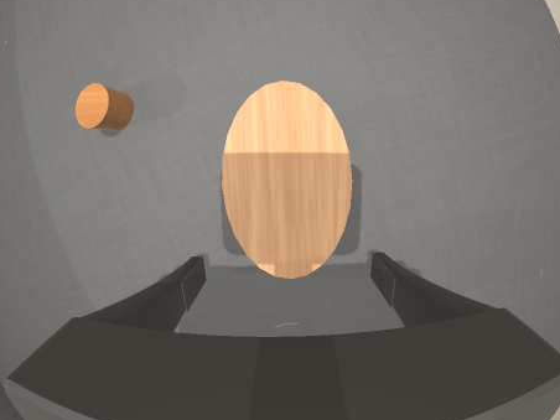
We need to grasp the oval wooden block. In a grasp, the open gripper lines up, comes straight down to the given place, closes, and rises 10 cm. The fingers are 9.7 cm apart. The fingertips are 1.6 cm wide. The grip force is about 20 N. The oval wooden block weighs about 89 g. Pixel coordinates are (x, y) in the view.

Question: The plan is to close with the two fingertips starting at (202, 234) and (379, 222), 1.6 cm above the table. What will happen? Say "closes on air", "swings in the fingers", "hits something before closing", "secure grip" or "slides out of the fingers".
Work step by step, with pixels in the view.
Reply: Way in: clear.
The fingers overlap it by 1.9 cm from their tips.
Width at the pads: 5.3 cm
Once gripped, the pads press on it about 15° from head-on.
Weight: about 89 g
Center of mass: (286, 179), 2.6 cm horizontally from the middle of where it's gripped
The pads can hold that.
Answer: secure grip
